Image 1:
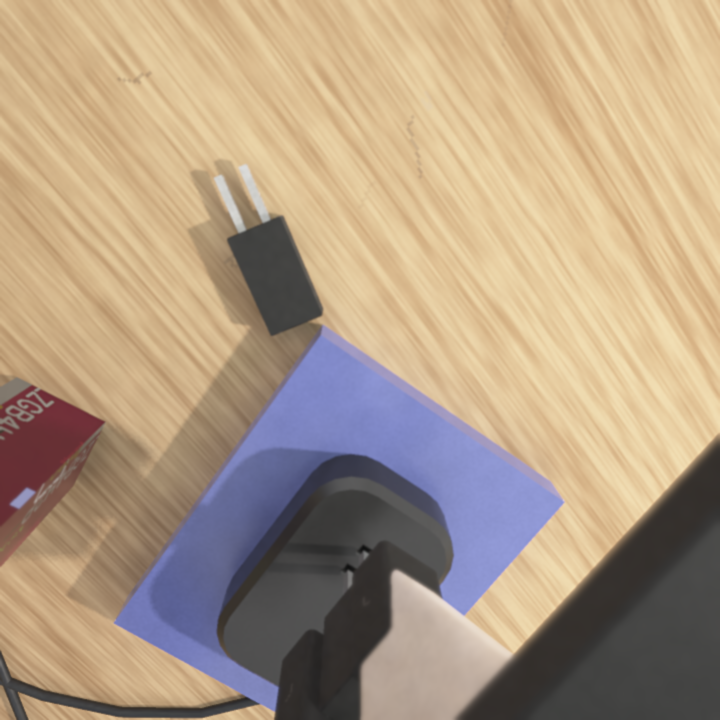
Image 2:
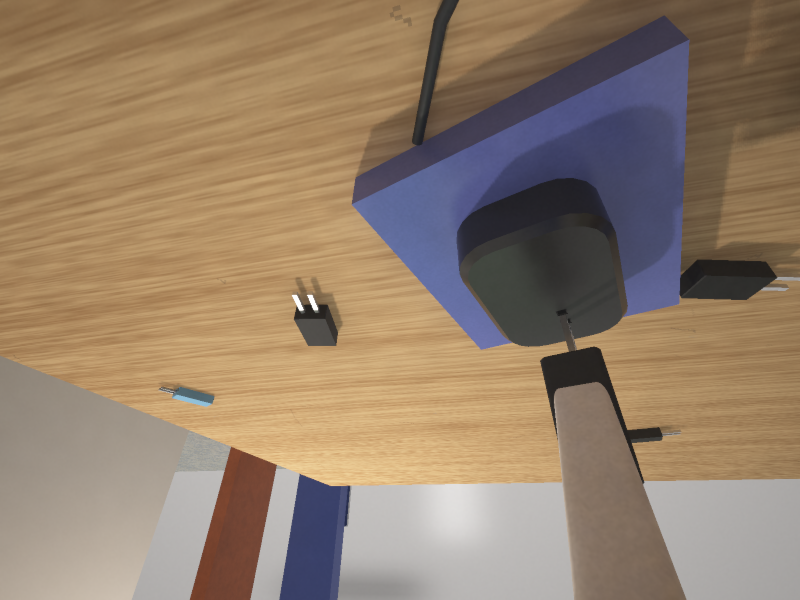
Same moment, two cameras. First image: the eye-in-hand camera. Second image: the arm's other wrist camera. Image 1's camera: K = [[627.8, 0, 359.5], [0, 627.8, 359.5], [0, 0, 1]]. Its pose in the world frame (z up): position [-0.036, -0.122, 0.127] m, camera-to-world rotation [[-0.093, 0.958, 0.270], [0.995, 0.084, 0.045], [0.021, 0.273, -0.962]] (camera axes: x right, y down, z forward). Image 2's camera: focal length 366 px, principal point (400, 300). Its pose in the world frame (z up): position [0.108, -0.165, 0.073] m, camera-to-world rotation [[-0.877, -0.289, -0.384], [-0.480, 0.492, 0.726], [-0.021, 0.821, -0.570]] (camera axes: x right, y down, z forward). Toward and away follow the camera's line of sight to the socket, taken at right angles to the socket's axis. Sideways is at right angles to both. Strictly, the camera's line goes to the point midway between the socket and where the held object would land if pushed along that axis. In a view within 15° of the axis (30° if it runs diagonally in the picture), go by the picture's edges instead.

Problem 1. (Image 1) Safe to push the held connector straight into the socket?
Yes. It's lined up and straight, so slide it straight in.
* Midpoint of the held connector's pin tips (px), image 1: (356, 565)
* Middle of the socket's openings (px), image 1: (356, 561)
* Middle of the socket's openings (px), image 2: (564, 317)
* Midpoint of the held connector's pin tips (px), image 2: (564, 321)
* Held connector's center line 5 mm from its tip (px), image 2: (569, 339)
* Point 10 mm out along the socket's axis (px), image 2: (573, 352)
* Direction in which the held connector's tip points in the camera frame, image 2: [0.02, -0.82, 0.57]
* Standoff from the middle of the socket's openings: 1.4 mm
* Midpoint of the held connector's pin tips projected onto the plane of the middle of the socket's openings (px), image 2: (563, 317)
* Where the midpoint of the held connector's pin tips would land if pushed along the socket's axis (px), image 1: (356, 561)
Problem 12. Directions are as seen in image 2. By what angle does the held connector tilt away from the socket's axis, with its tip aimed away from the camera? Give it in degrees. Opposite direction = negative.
0
